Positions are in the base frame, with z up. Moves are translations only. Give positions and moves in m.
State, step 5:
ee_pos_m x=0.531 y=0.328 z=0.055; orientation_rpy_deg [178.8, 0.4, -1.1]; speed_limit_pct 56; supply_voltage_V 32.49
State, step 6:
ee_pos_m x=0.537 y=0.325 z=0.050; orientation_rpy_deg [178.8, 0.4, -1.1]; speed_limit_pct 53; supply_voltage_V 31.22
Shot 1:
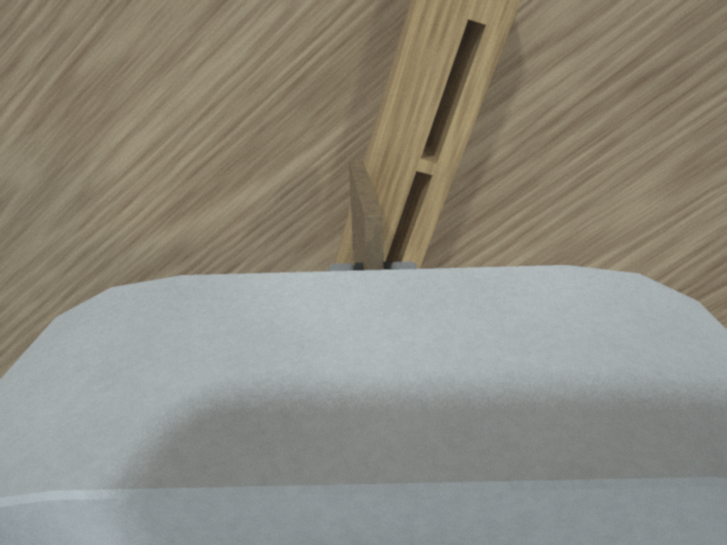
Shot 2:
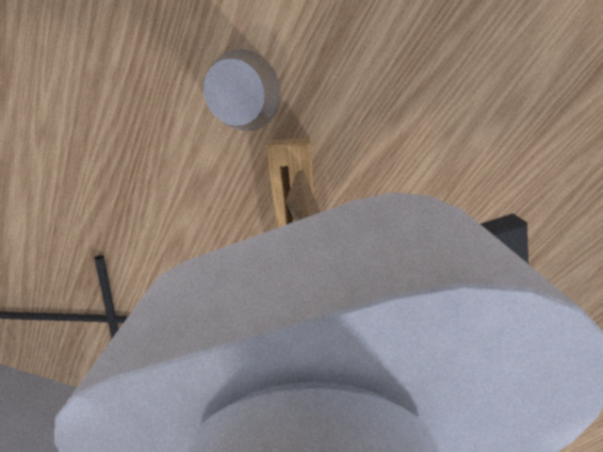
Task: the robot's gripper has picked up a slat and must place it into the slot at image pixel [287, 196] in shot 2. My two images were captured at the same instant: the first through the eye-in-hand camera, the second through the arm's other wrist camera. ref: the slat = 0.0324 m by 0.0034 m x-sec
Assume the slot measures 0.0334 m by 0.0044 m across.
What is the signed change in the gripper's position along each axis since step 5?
x=0.006 y=-0.003 z=-0.005

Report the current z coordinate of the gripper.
0.050
